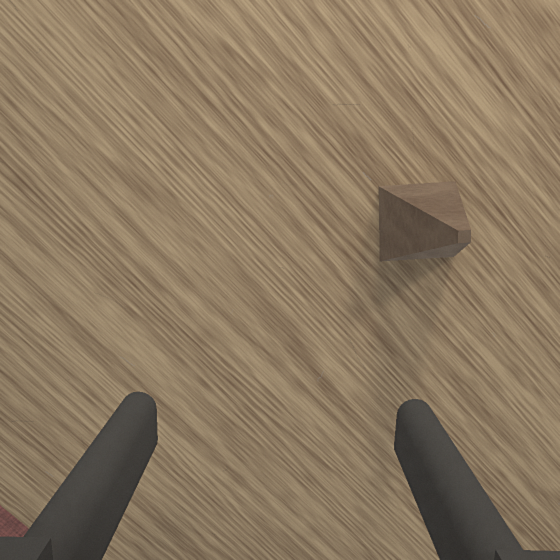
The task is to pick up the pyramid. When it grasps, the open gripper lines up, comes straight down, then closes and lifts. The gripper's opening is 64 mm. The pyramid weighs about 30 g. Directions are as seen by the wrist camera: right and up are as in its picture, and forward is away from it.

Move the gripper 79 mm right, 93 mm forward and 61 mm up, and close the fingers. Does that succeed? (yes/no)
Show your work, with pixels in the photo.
Open fingertips: (377, 232) and (510, 236)
Their height above the table: 47 mm
Way in: clear.
The fingers overlap it by 23 mm from their tips.
Width at the pads: 17 mm
Once gripped, the pads press on it about 15° from head-on.
Weight: about 30 g
Center of mass: (427, 225), 1 mm horizontally from the middle of where it's gripped
The pads can hold that.
Answer: yes

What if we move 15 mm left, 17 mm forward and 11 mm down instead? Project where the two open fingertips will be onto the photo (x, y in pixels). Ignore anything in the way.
(127, 438) and (332, 443)

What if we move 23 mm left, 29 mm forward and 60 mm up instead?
(114, 216) and (304, 221)

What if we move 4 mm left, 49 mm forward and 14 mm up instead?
(182, 343) and (350, 347)
